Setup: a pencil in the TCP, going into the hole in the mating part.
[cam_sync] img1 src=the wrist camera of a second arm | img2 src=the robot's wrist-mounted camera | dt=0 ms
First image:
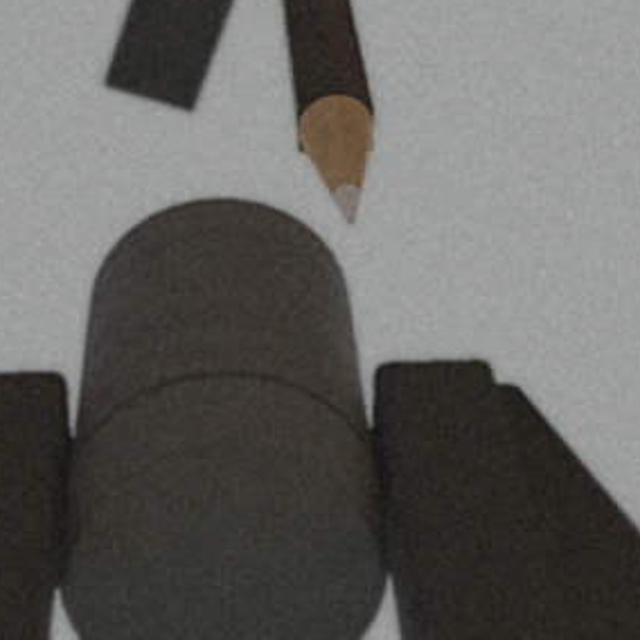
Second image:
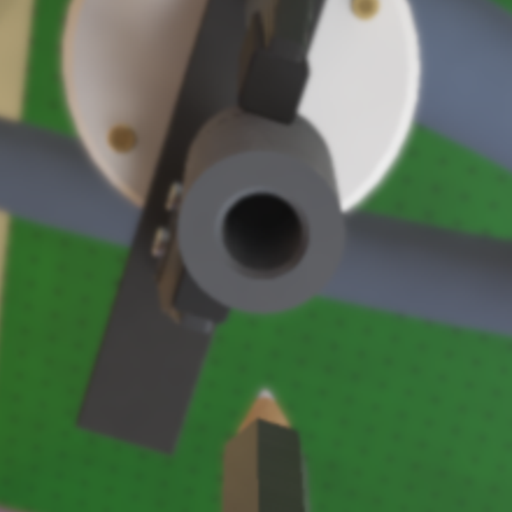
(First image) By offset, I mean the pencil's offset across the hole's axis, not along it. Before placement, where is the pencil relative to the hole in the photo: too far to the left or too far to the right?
It's too far to the right.
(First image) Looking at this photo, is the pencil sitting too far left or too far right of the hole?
It's sitting too far right.
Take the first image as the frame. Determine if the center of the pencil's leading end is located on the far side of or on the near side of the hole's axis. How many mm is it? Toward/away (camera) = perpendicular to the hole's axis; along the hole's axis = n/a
5 mm to the far side
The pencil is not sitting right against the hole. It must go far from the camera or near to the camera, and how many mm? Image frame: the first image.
Near to the camera, by 5 mm.
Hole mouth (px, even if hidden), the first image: (220, 312)
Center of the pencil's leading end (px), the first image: (351, 221)
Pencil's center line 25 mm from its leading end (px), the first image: (331, 98)
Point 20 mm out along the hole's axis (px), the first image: (218, 184)
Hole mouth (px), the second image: (262, 233)
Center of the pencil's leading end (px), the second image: (264, 393)
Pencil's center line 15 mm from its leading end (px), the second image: (266, 446)
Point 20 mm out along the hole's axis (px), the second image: (263, 284)
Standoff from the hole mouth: 20 mm
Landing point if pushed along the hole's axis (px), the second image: (263, 333)
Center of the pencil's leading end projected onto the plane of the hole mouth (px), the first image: (372, 353)
